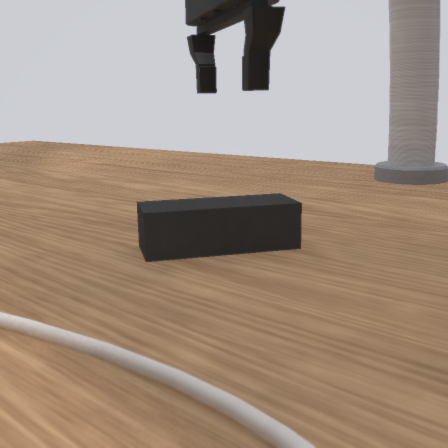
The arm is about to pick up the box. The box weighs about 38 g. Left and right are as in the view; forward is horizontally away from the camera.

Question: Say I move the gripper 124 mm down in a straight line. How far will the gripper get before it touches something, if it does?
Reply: About 108 mm
